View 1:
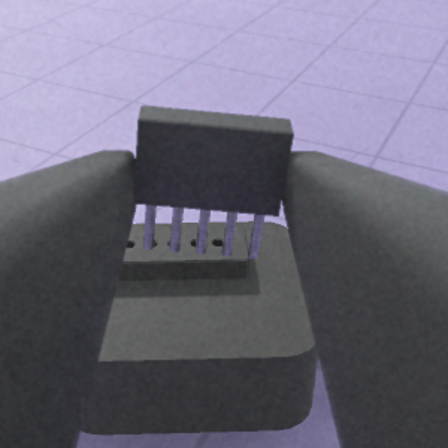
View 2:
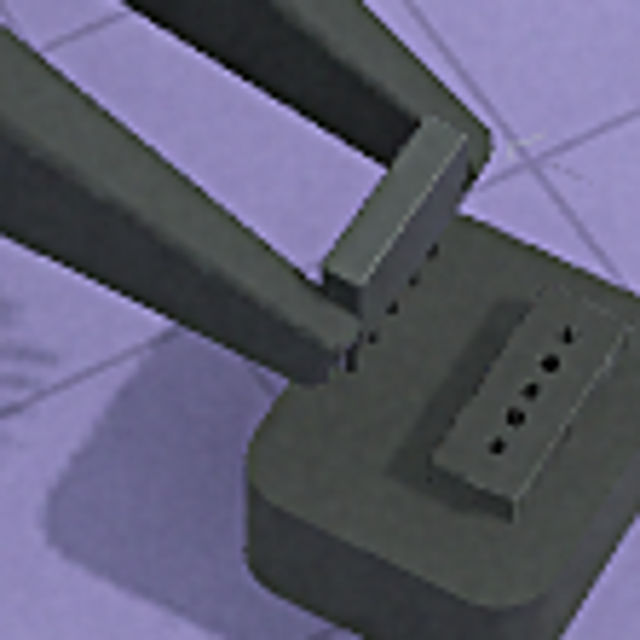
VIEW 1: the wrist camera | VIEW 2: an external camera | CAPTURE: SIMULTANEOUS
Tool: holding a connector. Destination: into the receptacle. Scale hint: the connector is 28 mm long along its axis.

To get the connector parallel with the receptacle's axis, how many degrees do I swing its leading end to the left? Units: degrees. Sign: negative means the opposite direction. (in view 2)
1
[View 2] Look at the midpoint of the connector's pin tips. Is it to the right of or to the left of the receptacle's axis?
Left
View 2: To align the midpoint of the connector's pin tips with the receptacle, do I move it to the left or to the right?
Right
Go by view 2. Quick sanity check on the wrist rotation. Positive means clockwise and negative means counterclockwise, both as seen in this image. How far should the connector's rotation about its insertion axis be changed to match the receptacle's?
-2°
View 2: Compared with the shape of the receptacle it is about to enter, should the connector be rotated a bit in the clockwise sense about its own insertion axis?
No
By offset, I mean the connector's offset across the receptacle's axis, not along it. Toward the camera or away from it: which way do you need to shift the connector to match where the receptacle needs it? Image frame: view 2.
Toward
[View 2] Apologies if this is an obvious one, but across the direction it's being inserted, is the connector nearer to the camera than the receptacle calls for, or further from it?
further
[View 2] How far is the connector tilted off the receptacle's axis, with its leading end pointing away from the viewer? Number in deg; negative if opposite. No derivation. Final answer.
6
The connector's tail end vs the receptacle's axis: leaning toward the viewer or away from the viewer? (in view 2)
Toward
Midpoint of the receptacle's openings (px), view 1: (173, 243)
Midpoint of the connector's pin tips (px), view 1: (200, 251)
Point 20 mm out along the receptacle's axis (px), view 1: (171, 167)
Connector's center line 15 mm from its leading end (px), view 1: (208, 184)
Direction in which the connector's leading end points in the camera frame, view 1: [-0.09, 0.86, 0.50]
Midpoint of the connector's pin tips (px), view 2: (390, 308)
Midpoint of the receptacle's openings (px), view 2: (531, 389)
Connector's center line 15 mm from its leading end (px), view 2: (392, 251)
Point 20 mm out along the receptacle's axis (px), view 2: (541, 303)
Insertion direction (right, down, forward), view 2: [-0.05, 0.57, 0.82]
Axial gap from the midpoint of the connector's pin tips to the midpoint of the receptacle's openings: 12.1 mm
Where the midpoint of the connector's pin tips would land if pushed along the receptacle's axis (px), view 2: (387, 360)
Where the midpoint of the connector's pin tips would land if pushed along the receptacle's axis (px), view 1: (201, 298)
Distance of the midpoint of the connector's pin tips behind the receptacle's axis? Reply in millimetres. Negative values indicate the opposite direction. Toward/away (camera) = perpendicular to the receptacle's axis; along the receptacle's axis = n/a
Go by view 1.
-18.9
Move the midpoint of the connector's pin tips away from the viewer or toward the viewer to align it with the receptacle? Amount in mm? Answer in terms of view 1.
18.9 mm away
